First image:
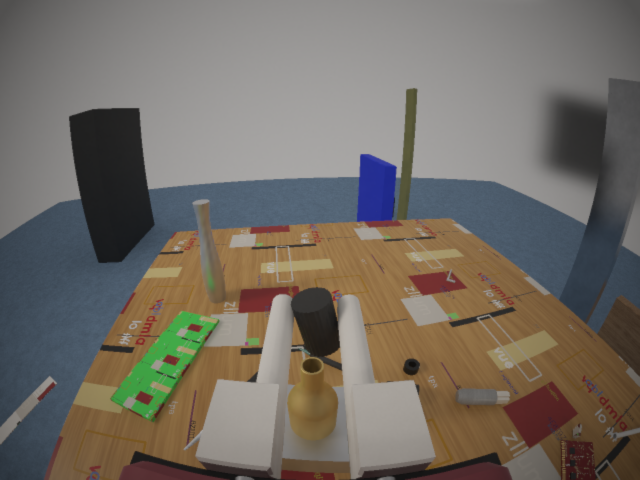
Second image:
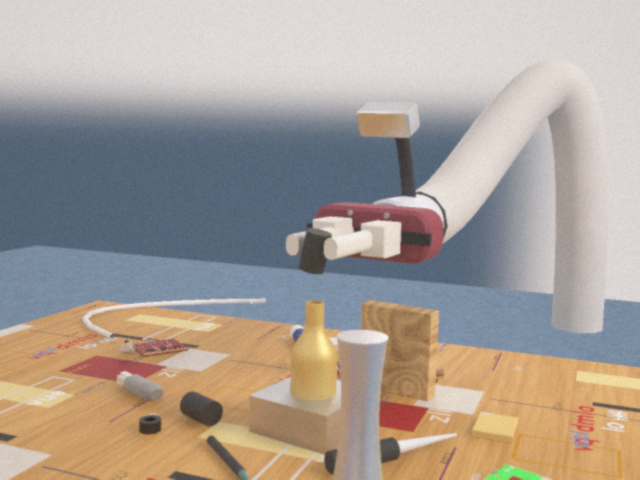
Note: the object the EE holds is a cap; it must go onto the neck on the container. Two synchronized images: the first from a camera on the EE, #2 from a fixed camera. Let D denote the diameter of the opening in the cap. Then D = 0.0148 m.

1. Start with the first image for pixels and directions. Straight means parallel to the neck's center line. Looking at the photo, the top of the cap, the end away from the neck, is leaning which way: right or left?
left

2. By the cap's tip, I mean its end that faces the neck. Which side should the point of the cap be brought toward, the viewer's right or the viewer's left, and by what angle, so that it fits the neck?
The viewer's left, 13°

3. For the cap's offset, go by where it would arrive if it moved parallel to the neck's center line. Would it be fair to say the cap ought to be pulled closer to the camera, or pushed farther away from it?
pushed

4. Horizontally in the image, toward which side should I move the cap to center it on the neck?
The left.

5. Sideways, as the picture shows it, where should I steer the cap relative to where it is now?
Further left
